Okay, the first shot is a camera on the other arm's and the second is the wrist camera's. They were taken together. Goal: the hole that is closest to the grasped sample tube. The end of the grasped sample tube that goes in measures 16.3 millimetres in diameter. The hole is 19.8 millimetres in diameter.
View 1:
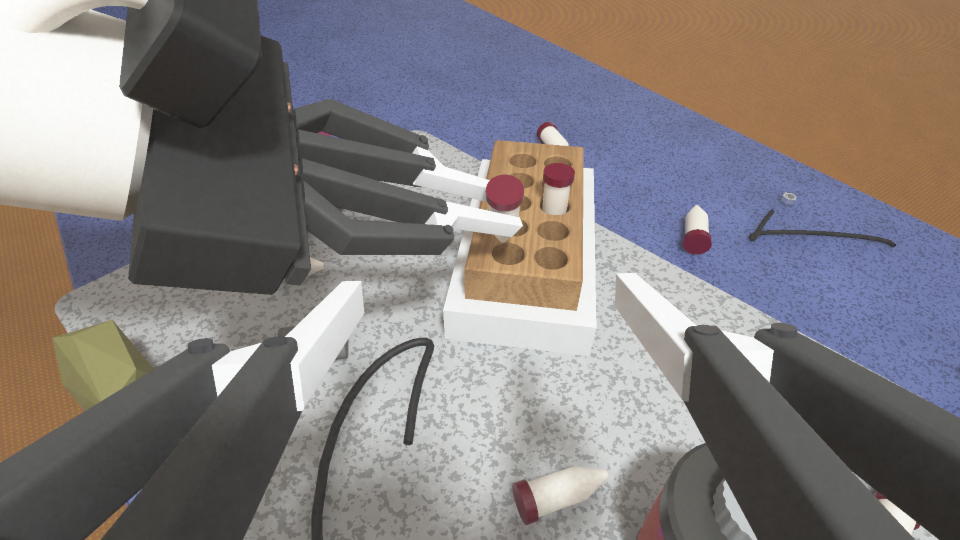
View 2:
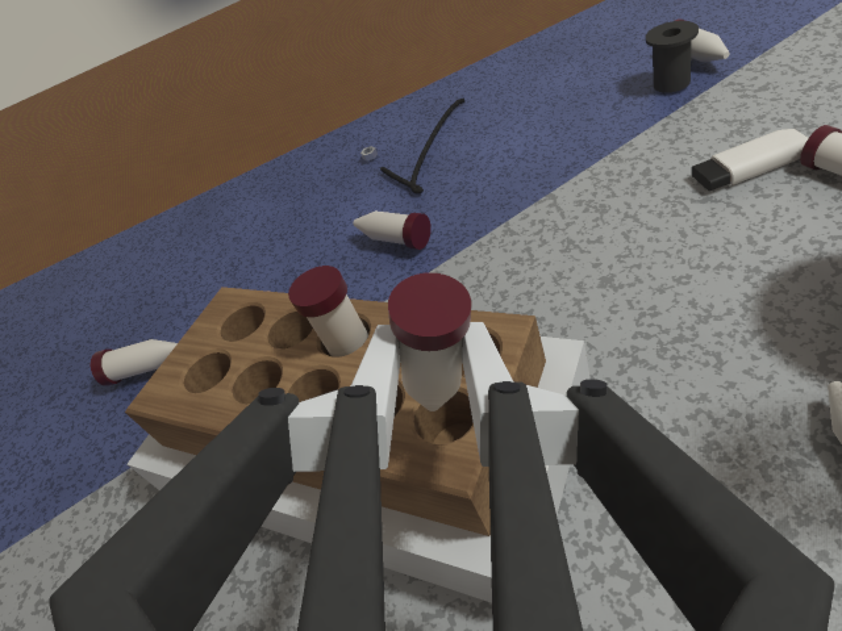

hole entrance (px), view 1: (508, 252)
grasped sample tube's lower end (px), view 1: (502, 239)
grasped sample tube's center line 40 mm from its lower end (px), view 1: (504, 197)
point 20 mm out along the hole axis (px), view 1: (509, 226)
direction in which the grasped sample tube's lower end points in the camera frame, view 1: [0.02, 0.50, 0.87]
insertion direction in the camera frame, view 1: [-0.01, 0.72, 0.70]
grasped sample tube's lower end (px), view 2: (432, 405)
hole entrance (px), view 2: (443, 414)
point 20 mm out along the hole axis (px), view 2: (424, 375)
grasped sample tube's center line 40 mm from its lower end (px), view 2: (430, 320)
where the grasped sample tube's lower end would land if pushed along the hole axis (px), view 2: (441, 424)
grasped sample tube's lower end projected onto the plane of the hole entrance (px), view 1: (502, 252)
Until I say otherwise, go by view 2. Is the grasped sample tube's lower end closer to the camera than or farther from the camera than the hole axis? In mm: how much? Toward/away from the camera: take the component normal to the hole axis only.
closer, 3.1 mm
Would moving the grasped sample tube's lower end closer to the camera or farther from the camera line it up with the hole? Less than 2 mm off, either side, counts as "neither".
farther
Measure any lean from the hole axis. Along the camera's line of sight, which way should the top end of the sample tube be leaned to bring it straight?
Away from the camera
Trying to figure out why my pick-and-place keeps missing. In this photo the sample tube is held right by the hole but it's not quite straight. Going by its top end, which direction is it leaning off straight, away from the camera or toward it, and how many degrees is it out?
Toward the camera, 10°
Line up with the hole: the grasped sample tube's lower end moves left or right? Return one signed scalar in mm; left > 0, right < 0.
-1.8
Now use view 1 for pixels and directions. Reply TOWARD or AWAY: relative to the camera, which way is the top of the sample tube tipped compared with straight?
TOWARD
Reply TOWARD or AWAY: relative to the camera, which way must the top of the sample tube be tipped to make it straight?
AWAY
